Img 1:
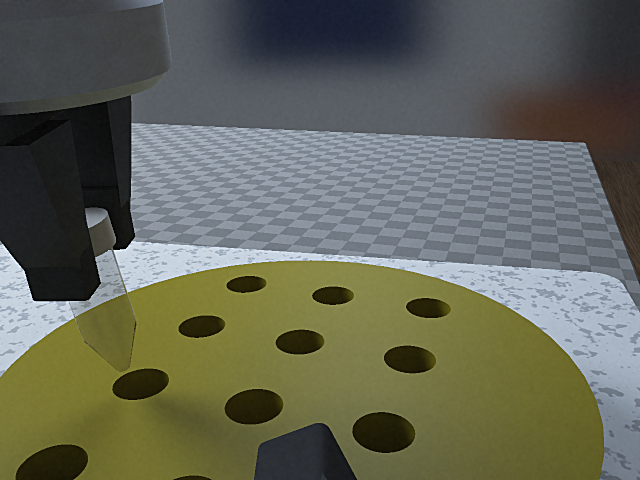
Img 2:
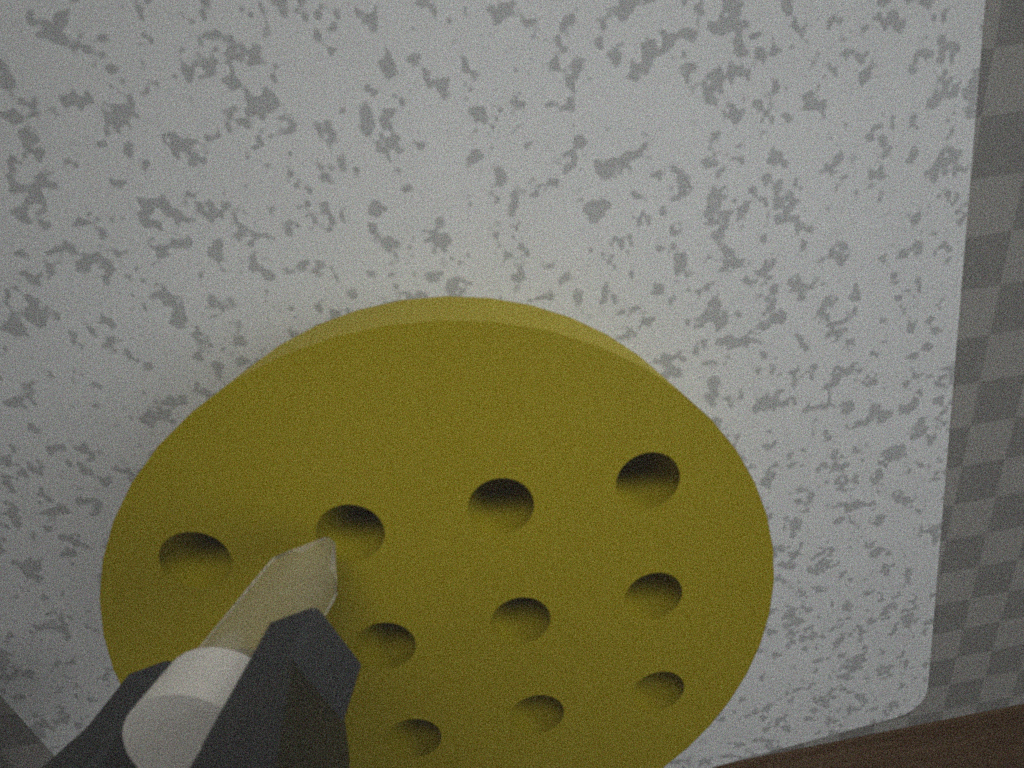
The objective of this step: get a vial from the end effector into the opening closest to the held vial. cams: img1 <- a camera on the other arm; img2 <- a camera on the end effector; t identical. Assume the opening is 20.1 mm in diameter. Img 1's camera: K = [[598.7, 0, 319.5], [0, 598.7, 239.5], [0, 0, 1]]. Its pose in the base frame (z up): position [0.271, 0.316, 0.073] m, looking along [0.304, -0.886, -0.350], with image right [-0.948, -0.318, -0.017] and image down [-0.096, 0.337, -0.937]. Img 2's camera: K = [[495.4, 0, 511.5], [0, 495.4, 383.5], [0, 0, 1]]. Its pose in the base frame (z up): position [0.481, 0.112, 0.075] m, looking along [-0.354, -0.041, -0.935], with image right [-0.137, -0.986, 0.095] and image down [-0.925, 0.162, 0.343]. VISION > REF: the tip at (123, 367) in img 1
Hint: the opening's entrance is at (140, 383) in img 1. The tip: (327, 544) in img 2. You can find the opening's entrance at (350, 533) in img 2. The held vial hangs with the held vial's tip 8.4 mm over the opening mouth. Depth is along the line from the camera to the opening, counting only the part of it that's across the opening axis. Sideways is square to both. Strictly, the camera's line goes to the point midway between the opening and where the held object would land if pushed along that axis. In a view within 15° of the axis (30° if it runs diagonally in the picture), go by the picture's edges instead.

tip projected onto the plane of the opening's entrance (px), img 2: (334, 526)
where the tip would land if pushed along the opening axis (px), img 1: (126, 387)
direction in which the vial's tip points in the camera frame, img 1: [0.14, 0.89, 0.43]
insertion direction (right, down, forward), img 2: [-0.10, -0.34, 0.93]
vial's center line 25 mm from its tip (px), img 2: (283, 608)

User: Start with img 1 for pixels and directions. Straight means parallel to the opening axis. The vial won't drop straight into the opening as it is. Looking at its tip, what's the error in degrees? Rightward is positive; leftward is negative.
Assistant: +9°

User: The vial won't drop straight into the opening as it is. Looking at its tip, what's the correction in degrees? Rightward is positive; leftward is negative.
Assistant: -9°
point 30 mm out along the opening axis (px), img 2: (324, 611)

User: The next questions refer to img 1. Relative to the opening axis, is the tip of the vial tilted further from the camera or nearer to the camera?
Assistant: further

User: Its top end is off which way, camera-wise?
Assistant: Toward the camera.

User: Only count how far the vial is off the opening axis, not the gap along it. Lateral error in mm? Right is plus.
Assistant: -5 mm
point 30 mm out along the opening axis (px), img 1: (130, 310)

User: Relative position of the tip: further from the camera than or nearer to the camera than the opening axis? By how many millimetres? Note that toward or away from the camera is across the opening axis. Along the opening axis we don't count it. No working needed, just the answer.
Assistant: 1 mm nearer
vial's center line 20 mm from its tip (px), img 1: (106, 321)

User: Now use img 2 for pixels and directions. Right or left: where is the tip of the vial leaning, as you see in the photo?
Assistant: right
